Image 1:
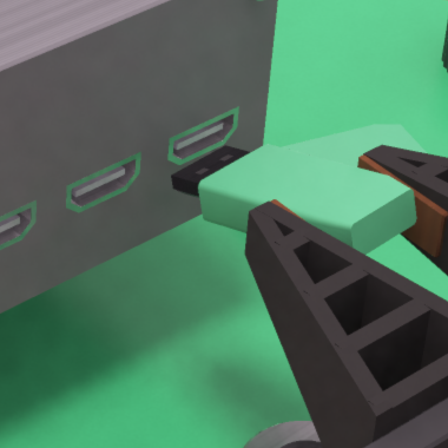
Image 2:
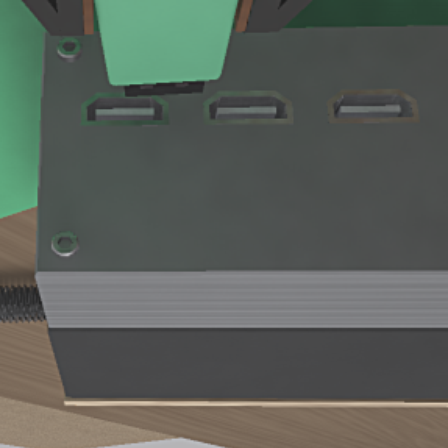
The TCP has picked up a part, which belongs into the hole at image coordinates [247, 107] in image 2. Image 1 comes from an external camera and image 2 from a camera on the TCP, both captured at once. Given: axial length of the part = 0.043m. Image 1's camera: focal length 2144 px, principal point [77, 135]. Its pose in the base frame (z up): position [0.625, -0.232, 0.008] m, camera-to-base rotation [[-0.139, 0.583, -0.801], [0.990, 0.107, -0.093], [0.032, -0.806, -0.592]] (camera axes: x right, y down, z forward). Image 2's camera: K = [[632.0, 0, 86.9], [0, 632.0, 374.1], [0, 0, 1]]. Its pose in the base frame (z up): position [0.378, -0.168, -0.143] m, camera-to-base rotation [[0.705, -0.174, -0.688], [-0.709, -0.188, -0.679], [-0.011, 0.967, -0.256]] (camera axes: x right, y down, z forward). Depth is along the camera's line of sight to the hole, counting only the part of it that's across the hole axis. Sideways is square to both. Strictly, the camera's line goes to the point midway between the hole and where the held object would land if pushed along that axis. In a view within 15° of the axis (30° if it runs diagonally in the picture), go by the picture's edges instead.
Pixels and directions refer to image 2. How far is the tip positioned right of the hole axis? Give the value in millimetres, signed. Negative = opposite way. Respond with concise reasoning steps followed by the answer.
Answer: Tip at [163, 82], hole at [247, 107]
Gap along the axis ≈ 6.8 mm
Pushed straight in, it lands at [160, 107]
Its miss has a component of 84.9 px left
Scale that way ≈ 5.22 px/mm
Offset = 84.9 / 5.22 = 16.3 mm
Answer: -16.3

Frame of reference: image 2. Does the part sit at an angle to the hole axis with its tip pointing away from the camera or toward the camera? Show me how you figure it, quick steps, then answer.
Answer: If it were straight, the part would be seen about 40° from end-on
It's seen about 22° from end-on
Its rear end leans 40 - 22 = 18° toward the camera, so its tip points away from the camera
Answer: Away
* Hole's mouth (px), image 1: [103, 185]
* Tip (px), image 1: [199, 171]
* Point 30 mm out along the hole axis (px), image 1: [215, 272]
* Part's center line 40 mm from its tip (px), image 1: [369, 219]
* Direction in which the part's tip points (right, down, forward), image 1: [-0.66, -0.19, 0.72]
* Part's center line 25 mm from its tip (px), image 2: [165, 10]
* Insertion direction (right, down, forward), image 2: [0.03, 0.26, 0.97]
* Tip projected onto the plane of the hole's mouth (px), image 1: [174, 152]

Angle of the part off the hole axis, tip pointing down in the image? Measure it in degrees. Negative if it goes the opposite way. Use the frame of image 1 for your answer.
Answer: 15

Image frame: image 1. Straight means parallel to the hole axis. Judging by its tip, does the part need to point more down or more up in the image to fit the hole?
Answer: up

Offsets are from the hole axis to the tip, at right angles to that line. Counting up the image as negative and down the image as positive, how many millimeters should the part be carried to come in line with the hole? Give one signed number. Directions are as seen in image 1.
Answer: +12.3 mm

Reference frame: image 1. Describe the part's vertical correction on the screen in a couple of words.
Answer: Move it down
